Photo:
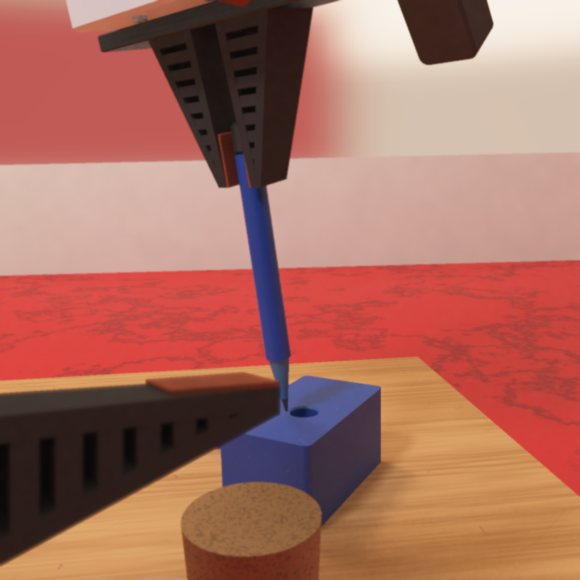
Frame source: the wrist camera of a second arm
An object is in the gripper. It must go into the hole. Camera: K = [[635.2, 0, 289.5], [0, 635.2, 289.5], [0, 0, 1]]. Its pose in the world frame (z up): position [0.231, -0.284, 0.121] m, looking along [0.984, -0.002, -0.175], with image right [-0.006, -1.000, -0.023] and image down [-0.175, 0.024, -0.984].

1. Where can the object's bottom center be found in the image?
[286, 411]
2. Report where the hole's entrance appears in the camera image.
[303, 411]
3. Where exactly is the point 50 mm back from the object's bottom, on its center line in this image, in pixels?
[267, 281]
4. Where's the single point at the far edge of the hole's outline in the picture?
[303, 406]
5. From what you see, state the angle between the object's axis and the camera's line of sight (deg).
66.7°
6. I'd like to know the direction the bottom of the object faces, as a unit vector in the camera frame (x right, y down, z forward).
[0.14, 0.97, 0.22]
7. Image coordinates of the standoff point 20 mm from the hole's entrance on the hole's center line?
[302, 360]
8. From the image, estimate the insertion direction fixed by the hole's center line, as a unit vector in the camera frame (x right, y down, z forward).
[0.02, 0.98, 0.18]
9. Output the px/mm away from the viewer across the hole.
1.0
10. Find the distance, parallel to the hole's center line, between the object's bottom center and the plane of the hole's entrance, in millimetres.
1.2 mm
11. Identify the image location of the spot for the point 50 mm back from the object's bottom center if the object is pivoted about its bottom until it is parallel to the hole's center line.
[283, 279]
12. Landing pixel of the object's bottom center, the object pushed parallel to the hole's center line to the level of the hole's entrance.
[286, 414]
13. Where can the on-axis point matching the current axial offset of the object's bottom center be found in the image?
[303, 408]
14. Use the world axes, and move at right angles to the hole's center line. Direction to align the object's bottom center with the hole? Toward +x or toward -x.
+x
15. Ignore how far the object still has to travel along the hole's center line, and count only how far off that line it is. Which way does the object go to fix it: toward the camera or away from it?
Away from the camera, 2.0 mm.
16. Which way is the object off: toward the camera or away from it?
Toward the camera, 2.0 mm.
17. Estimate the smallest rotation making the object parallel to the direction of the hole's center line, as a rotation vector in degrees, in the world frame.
[7, 3, 0]
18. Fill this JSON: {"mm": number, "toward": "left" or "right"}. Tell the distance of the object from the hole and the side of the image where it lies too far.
{"mm": 6.6, "toward": "left"}
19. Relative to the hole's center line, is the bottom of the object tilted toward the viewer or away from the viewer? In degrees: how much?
away, 2.6°
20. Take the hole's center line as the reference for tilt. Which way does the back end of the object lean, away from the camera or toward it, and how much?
Toward the camera, 2.6 degrees.
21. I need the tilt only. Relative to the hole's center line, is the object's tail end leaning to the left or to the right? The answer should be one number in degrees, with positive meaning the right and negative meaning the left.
-6.5
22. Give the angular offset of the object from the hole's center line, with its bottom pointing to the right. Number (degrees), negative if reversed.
6.5
